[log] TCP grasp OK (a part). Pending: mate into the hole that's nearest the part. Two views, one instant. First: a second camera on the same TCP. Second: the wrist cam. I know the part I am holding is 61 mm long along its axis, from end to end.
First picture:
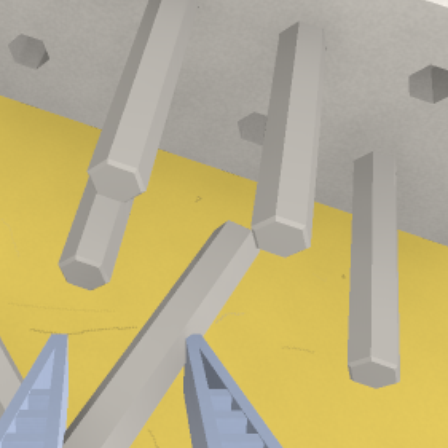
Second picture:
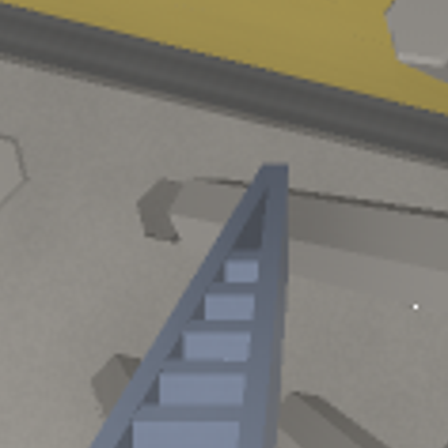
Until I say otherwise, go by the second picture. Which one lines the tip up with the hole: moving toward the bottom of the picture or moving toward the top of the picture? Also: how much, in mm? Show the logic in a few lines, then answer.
Tip at (200, 211), hole at (168, 210)
Gap along the axis ≈ 29.9 mm
Pushed straight in, it lands at (172, 204)
Its miss has a component of 5.5 px toward the top of the picture
Scale that way ≈ 7.24 px/mm
Offset = 5.5 / 7.24 = 0.8 mm
Answer: Down, 0.8 mm
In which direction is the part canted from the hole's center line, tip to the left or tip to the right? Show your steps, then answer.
Tip at (200, 211)
30 mm back along its center line: (331, 238)
If it were straight, that would be at (240, 221)
The difference has a component of 93.9 px to the right
At about 9.72 px/mm, that's 93.9 / 9.72 = 9.7 mm
Its tail end leans asin(9.7 / 30) = 19° that way, so its tip points to the left
Answer: Left
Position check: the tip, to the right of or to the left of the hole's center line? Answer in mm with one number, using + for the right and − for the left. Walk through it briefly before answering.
Tip at (200, 211), hole at (168, 210)
Gap along the axis ≈ 29.9 mm
Pushed straight in, it lands at (172, 204)
Its miss has a component of 3.4 px to the right
Scale that way ≈ 7.03 px/mm
Offset = 3.4 / 7.03 = 0.5 mm
Answer: 0.5
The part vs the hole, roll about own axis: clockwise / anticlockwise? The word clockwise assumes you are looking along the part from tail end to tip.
Anticlockwise
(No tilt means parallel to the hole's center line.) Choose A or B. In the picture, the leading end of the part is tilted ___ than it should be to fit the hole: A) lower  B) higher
B
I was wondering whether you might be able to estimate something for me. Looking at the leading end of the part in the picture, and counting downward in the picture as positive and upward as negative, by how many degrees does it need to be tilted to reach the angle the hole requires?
+3°
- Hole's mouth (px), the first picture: (258, 129)
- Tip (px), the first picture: (238, 238)
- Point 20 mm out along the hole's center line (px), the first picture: (247, 197)
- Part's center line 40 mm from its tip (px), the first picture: (125, 398)
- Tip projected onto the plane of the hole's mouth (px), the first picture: (255, 131)
